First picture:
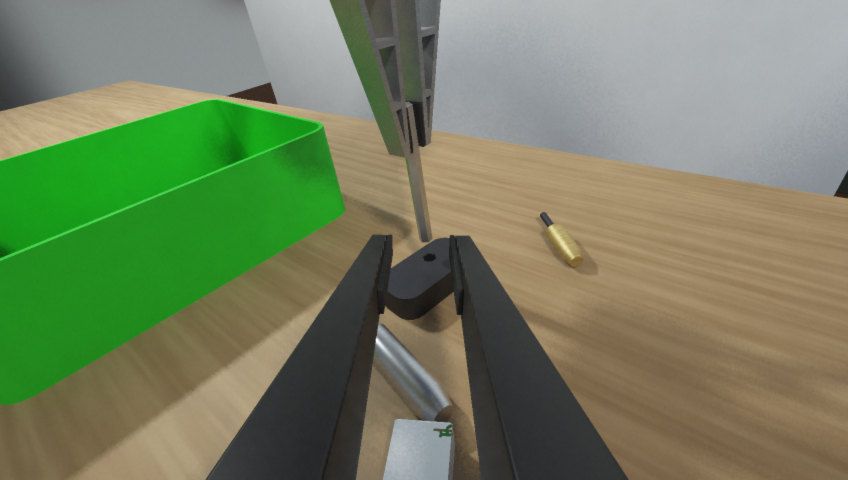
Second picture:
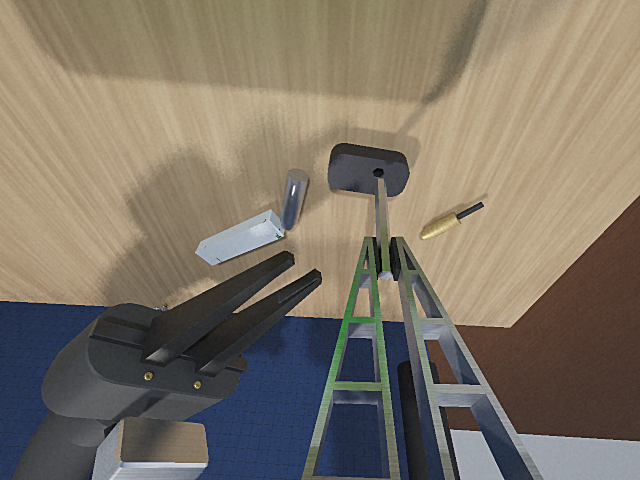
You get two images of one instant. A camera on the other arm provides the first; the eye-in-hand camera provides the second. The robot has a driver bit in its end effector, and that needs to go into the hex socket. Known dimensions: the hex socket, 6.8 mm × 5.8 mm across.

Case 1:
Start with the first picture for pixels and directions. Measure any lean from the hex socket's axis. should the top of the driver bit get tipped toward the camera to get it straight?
no

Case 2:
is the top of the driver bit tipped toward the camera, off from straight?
yes

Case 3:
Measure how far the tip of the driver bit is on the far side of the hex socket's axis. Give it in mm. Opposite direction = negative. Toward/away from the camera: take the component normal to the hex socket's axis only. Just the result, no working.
0.6

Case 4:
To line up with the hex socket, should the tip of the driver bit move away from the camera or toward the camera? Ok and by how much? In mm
toward, 0.6 mm

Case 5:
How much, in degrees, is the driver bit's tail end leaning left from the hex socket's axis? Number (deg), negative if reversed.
1

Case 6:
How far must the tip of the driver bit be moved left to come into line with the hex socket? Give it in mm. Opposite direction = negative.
-0.6

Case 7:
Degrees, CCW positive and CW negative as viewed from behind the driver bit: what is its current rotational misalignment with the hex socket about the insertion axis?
9°

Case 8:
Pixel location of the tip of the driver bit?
(426, 239)

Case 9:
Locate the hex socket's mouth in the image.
(429, 257)

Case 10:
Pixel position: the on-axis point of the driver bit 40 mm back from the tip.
(413, 164)

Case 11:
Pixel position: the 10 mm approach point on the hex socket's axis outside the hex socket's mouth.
(427, 240)

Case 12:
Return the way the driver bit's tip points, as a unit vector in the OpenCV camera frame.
[0.13, 0.80, 0.59]

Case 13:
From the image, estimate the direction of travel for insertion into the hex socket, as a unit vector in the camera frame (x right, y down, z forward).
[0.11, 0.82, 0.56]

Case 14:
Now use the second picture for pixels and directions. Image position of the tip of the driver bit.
(380, 182)

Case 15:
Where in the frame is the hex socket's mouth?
(378, 173)

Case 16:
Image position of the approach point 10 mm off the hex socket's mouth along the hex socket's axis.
(379, 182)

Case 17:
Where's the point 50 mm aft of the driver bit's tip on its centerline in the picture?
(383, 247)

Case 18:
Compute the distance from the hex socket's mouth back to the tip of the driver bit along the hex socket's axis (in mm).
10.4 mm

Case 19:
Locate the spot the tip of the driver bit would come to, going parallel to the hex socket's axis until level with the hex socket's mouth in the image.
(378, 172)

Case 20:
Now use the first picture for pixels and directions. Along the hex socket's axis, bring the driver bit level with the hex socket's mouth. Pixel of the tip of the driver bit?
(428, 256)

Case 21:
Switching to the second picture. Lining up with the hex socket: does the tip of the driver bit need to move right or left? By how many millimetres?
left, 0.3 mm
